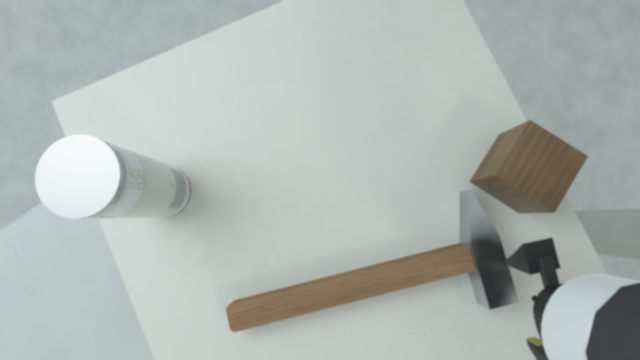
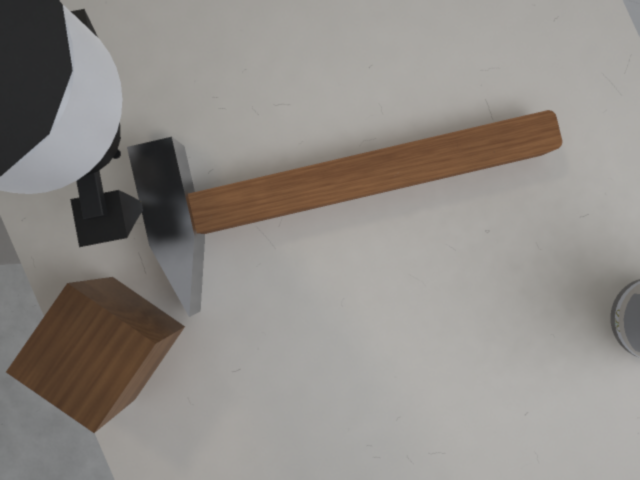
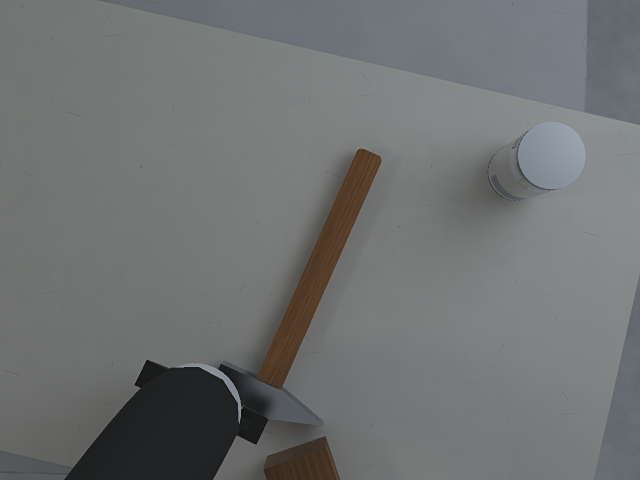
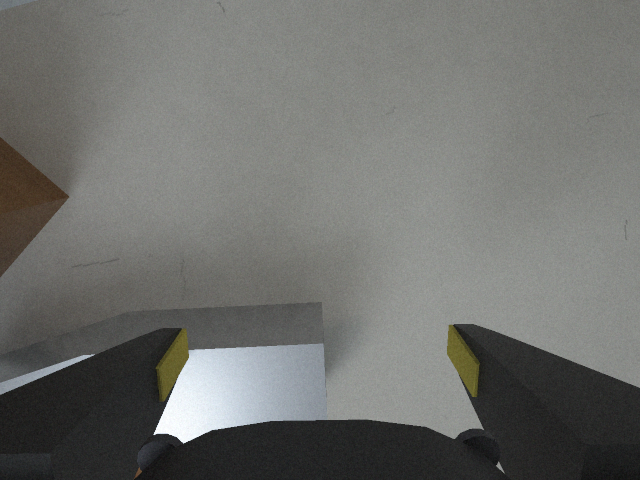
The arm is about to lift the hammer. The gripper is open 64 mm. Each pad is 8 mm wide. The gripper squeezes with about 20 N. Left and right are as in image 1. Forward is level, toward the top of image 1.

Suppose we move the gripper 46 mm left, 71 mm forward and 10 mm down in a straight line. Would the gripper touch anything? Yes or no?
Yes
